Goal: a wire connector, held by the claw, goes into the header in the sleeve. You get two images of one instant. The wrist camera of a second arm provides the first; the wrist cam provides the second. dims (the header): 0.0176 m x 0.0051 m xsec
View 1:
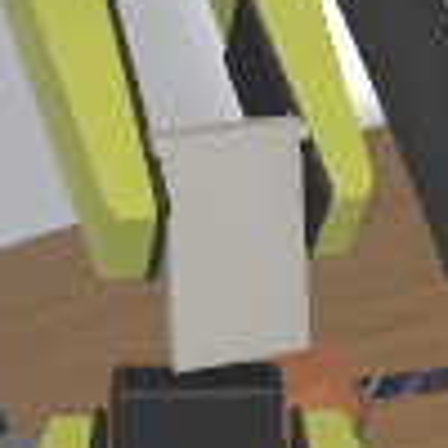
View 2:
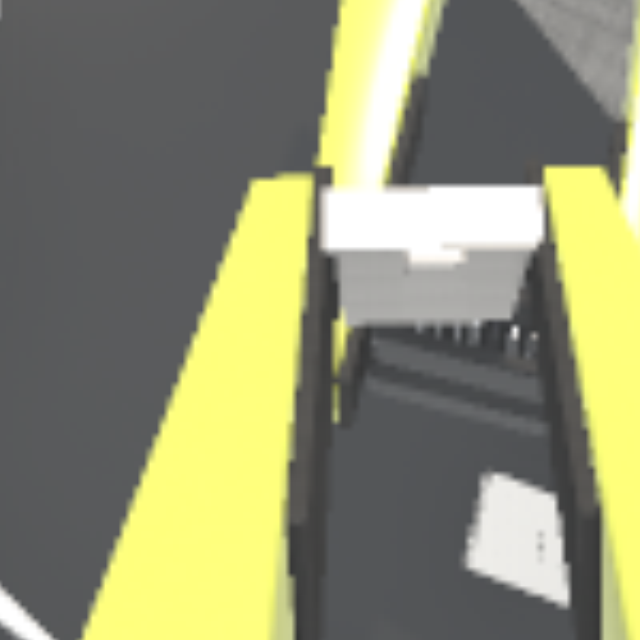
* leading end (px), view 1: (239, 354)
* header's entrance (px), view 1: (196, 377)
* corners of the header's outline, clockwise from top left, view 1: (125, 369), (267, 366), (270, 385), (122, 388)
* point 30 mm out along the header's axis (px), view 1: (190, 133)
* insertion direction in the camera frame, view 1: [0.03, 0.99, 0.10]
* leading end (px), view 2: (425, 299)
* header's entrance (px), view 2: (476, 317)
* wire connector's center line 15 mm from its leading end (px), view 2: (429, 259)
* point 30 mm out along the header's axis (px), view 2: (481, 236)
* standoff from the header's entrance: 0.27 cm
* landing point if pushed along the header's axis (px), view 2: (426, 306)
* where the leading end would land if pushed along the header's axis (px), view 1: (239, 376)
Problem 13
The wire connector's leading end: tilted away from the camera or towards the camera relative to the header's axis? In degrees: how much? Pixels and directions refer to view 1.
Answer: 1 degree away
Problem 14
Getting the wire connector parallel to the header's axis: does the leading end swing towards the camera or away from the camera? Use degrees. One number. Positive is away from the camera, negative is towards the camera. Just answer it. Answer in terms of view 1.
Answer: -1
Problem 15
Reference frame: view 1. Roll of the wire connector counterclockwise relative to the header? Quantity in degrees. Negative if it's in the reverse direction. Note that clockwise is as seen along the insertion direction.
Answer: 15
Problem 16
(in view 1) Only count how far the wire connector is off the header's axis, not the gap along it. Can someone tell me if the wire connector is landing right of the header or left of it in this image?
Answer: It's landing right of it.
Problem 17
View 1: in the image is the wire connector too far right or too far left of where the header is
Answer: too far right
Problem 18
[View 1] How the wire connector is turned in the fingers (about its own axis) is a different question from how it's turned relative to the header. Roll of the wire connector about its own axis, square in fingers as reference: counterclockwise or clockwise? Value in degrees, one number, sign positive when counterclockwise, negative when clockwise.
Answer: 0
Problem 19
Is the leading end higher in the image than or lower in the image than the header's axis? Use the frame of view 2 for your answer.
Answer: higher
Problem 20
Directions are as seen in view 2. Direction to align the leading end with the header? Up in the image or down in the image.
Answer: down
